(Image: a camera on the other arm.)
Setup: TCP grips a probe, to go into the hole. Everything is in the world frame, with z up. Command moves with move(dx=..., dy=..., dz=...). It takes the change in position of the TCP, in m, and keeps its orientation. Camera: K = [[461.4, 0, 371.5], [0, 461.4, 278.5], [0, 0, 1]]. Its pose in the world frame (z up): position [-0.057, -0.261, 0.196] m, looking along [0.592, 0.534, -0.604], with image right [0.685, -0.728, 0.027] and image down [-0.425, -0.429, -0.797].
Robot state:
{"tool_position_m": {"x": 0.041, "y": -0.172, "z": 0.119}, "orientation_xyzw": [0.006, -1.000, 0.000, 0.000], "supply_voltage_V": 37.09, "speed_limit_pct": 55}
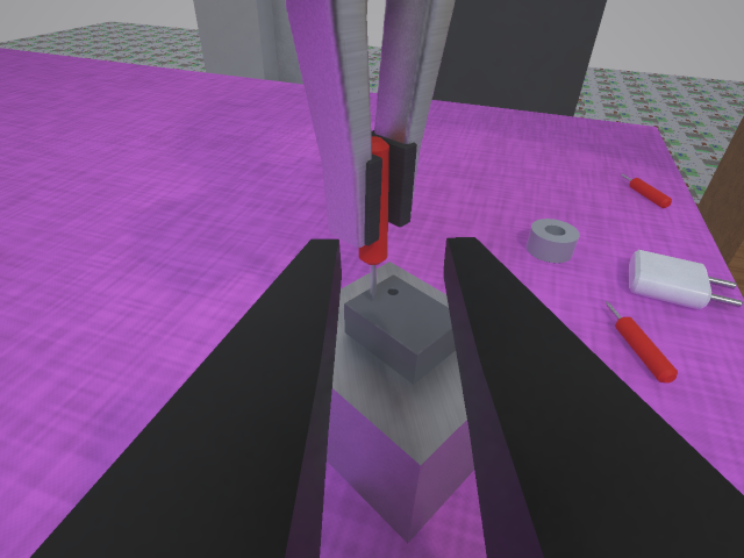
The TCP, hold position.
move(dx=0.000, dy=0.000, dz=0.000)
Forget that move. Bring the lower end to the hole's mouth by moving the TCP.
move(dx=0.010, dy=-0.001, dz=-0.002)
